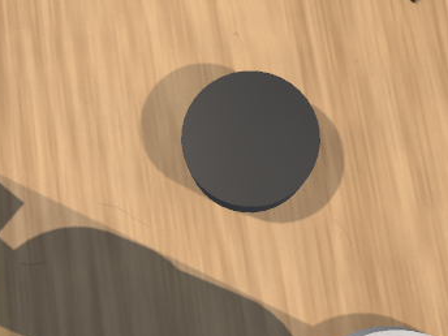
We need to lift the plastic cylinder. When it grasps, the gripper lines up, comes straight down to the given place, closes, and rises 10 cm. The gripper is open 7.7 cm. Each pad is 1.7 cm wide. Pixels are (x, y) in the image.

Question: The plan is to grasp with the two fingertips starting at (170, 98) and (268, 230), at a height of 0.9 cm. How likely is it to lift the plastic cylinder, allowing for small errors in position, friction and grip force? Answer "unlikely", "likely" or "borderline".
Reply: likely
